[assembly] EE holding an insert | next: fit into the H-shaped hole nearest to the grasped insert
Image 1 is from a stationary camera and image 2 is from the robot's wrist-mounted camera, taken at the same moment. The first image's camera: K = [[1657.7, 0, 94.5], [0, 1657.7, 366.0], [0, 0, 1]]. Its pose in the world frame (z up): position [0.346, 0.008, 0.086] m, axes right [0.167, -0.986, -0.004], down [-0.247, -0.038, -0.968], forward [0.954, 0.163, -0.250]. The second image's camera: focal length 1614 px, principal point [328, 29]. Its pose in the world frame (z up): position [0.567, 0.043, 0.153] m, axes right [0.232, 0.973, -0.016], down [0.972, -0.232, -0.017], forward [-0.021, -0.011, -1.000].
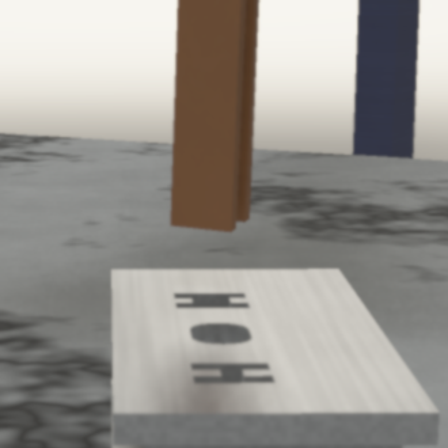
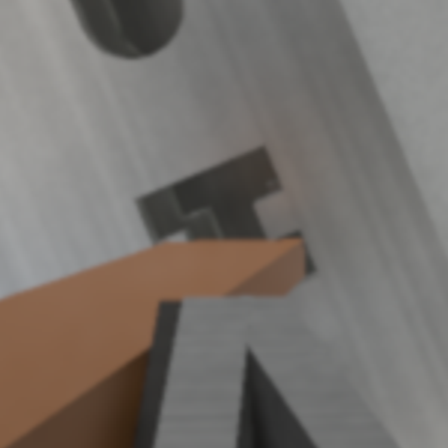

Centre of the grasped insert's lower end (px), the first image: [210, 222]
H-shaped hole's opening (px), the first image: [211, 300]
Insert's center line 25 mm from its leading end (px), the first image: [217, 46]
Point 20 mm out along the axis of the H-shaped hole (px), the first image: [213, 160]
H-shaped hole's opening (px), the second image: [226, 237]
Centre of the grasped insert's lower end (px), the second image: [236, 309]
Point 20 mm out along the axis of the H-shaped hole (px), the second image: [200, 275]
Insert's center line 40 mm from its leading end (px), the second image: [121, 404]
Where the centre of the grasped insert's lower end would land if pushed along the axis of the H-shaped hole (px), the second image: [247, 286]
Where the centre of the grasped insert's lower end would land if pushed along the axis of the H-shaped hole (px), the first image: [209, 294]

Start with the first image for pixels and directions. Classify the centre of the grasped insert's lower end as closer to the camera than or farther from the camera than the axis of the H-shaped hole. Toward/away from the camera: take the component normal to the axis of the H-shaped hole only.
Farther

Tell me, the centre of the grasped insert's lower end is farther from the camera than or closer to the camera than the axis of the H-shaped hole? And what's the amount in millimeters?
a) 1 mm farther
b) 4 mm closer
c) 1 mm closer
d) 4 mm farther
d

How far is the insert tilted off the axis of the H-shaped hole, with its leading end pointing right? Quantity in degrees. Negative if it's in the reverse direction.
-1

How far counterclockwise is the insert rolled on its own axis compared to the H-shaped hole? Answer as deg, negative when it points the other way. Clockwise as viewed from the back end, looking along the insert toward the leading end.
-21

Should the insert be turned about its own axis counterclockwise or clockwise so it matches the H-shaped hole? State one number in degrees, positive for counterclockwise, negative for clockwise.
21

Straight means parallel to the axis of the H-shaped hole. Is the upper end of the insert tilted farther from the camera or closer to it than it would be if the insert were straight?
closer

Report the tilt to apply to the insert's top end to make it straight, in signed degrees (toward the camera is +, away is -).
-4°

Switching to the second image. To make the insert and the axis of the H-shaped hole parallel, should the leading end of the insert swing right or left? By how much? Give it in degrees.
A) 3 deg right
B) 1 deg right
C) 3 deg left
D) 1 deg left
C

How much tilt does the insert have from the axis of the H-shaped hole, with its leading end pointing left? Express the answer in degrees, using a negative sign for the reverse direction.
-3

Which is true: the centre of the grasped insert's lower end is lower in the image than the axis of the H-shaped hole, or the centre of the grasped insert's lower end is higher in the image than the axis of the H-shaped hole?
Lower

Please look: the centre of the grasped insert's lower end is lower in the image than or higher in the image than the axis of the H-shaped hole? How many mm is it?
Lower, 4 mm
